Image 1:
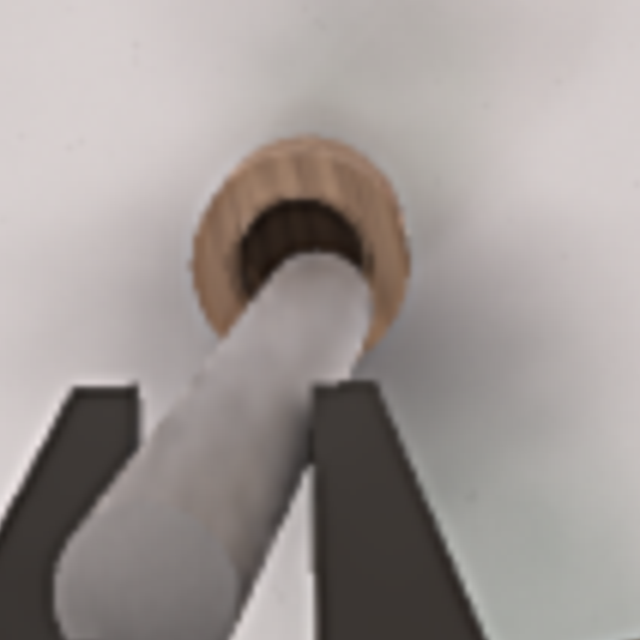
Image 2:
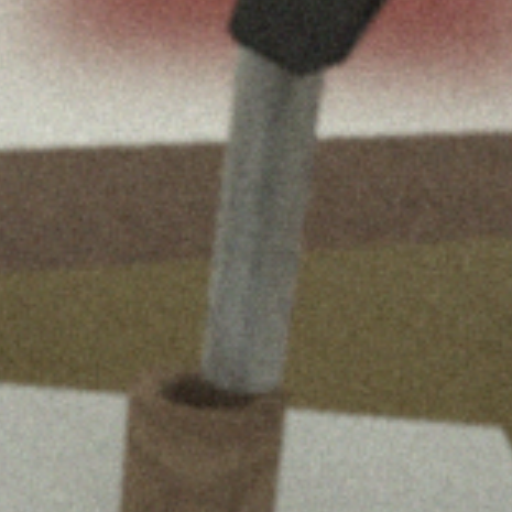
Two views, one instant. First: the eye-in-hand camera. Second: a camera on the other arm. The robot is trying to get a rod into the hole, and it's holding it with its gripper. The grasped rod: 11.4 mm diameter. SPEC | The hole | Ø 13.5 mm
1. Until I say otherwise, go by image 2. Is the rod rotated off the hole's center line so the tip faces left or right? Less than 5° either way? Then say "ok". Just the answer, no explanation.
ok

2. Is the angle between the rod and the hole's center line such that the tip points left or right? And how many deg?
left, 1°

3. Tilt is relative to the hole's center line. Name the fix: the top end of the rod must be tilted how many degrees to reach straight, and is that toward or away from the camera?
6 degrees away from the camera

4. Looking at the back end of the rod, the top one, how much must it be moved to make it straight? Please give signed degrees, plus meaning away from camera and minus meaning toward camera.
+6°

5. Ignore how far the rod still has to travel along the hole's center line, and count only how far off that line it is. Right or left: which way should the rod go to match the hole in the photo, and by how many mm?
Left, 4.4 mm

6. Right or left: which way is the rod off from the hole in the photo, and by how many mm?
Right, 4.4 mm
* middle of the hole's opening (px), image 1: [300, 263]
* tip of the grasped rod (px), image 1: [318, 307]
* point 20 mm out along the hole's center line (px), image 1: [293, 295]
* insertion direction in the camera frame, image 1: [0.02, 0.05, 1.00]
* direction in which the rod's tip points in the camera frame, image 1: [0.12, 0.01, 0.99]
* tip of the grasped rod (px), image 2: [241, 374]
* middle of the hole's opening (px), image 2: [208, 390]
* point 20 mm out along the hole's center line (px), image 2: [221, 254]
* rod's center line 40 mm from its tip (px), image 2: [277, 94]
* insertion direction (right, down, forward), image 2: [-0.05, 0.92, 0.39]
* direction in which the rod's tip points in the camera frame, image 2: [-0.05, 0.87, 0.49]
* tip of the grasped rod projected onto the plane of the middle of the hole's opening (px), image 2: [239, 391]
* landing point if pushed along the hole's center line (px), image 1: [318, 303]
